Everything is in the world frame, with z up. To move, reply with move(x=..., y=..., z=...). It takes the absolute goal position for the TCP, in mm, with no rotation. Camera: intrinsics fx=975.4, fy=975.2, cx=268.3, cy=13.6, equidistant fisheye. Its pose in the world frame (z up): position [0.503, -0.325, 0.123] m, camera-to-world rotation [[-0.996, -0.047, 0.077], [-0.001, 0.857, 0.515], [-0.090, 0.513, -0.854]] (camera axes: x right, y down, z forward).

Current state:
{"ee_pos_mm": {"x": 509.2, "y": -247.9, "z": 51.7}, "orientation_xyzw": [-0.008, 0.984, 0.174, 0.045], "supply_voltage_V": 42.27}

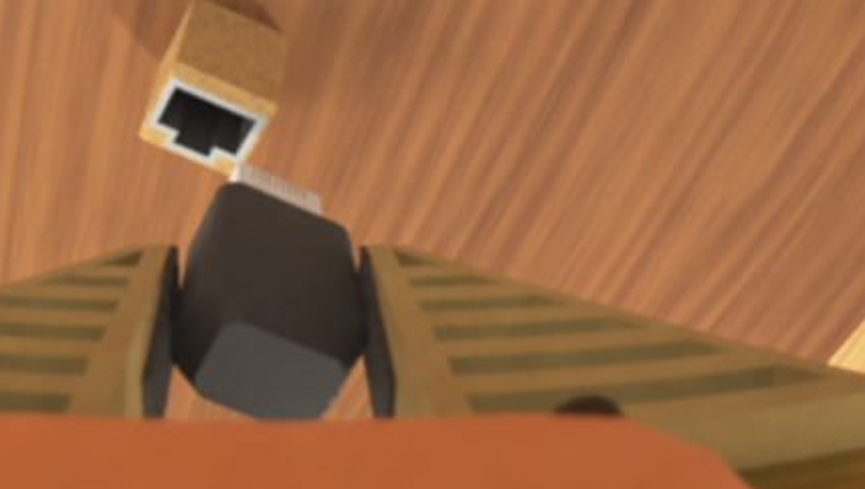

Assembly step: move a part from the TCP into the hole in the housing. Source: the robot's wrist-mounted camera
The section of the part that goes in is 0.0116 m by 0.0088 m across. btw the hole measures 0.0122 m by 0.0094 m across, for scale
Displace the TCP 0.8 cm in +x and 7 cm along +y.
move(x=517.2, y=-177.9, z=51.7)

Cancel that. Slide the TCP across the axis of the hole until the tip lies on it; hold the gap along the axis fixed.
move(x=518.8, y=-252.3, z=51.7)

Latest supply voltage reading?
42.27 V
